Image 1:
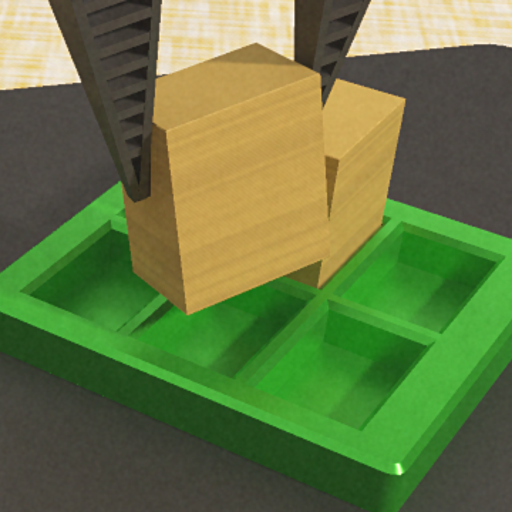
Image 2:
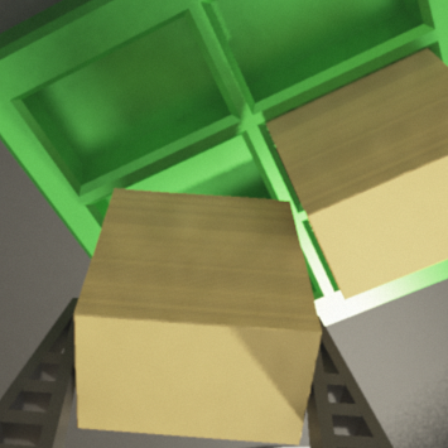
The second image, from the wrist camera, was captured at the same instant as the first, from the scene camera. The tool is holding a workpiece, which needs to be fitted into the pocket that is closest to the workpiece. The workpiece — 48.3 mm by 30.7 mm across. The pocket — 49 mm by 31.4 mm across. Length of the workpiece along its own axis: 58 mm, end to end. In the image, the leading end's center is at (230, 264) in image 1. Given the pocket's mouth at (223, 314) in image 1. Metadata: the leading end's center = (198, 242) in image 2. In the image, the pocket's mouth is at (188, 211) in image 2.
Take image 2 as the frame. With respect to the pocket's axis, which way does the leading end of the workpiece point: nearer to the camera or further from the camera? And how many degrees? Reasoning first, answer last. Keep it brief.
If it were straight, the workpiece would be seen about 38° from end-on
It's seen about 30° from end-on
Its back end leans 38 - 30 = 8° nearer to the camera, so its leading end points further from the camera
So: further, 8°
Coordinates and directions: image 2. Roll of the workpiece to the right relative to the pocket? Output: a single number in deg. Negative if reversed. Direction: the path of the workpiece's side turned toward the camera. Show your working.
Across its leading end, its midline runs from (114, 236) to (282, 248)
Matched to the pocket, that would run from (124, 271) to (277, 211)
So it's rolled about 29° to the right
So: 29
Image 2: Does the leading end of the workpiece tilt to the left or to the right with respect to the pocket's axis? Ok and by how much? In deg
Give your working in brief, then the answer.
Leading end at (198, 242)
50 mm back along its center line: (193, 358)
If it were straight, that would be at (224, 379)
The difference has a component of 26.3 px to the left
At about 4.58 px/mm, that's 26.3 / 4.58 = 5.7 mm
Its back end leans asin(5.7 / 50) = 7° that way, so its leading end points to the right
So: right, 7°
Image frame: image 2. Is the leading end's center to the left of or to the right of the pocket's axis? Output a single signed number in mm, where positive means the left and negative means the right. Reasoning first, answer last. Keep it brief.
Leading end at (198, 242), pocket at (188, 211)
Gap along the axis ≈ 16.9 mm
Pushed straight in, it lands at (191, 208)
Its miss has a component of 3.5 px to the right
Scale that way ≈ 3.25 px/mm
Offset = 3.5 / 3.25 = 1.1 mm
So: -1.1
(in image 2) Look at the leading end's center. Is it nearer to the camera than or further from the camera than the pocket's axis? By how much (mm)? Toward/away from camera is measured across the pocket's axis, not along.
nearer, 0.9 mm
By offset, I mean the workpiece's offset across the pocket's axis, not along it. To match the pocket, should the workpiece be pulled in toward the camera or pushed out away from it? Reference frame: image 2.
Pushed out
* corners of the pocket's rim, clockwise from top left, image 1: (136, 334), (217, 262), (308, 295), (231, 373)
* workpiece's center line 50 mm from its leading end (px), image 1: (215, 110)
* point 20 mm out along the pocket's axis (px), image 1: (231, 258)
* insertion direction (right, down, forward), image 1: [-0.01, 0.81, 0.59]
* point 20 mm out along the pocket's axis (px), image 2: (196, 252)
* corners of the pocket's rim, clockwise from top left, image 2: (93, 207), (242, 138), (280, 216), (142, 275)
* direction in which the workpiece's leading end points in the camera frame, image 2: [0.05, -0.47, 0.88]
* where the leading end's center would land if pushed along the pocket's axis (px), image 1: (224, 312)
